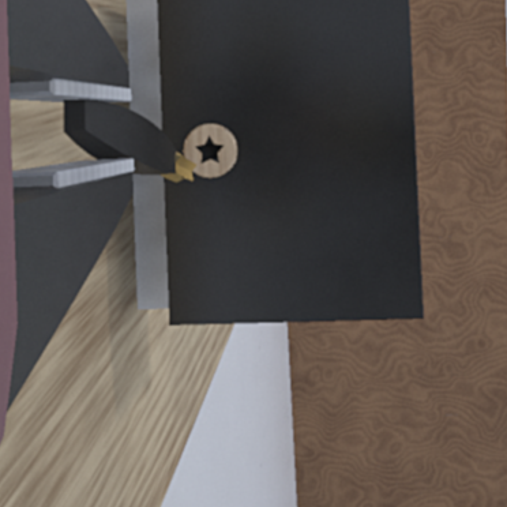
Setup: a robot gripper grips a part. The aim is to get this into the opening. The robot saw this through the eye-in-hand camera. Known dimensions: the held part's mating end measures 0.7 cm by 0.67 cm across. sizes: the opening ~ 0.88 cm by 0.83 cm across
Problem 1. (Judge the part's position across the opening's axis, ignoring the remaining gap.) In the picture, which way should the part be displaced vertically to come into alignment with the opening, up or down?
Up
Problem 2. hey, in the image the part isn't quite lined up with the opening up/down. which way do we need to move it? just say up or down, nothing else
up
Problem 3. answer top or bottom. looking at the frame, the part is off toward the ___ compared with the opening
bottom
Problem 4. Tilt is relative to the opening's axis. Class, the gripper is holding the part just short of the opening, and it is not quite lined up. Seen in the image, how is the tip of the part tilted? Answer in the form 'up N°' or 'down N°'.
down 10°
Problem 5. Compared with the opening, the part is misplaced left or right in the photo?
Left
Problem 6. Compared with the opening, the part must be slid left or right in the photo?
Right
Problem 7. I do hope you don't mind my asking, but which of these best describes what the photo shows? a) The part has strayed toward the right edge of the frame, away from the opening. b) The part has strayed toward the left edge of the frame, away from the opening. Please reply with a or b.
b
